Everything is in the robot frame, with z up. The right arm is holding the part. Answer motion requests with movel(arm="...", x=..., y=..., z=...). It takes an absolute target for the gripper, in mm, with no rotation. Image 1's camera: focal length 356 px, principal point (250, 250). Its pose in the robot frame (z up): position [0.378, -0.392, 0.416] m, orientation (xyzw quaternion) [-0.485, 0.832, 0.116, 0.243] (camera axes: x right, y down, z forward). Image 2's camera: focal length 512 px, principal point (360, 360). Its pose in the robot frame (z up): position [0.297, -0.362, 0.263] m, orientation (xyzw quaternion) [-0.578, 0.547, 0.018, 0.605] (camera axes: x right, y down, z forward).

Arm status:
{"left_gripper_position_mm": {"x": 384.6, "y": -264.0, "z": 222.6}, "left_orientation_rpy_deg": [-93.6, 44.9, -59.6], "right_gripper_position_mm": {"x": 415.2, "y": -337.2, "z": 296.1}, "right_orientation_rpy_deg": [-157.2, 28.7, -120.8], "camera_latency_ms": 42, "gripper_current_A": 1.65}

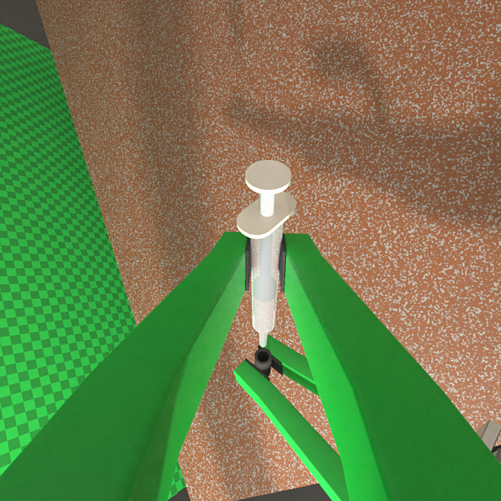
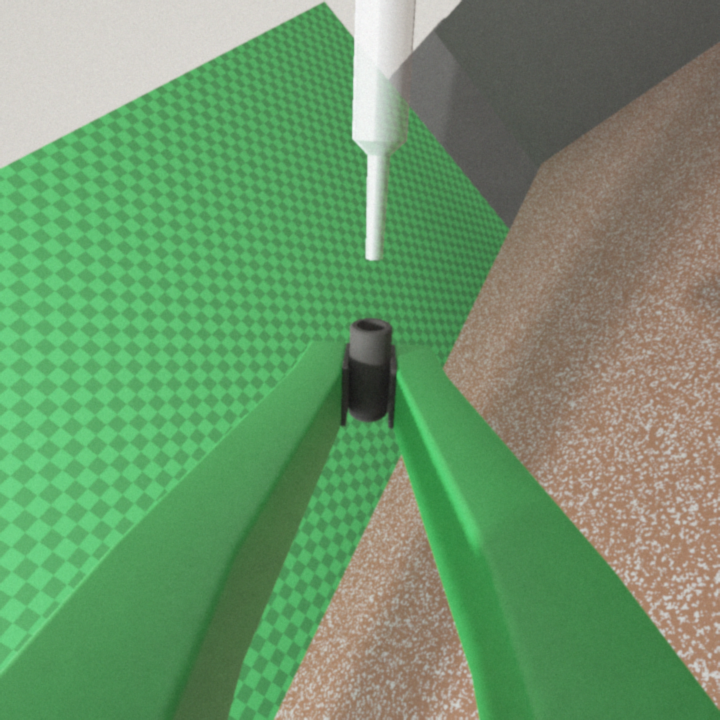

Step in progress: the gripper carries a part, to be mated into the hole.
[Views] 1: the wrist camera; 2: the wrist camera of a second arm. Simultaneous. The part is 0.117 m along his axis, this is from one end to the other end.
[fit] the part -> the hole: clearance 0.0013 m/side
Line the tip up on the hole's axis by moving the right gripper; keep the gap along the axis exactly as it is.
movel(arm="right", x=414.9, y=-337.3, z=296.1)
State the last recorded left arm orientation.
[-93.6, 44.9, -59.6]
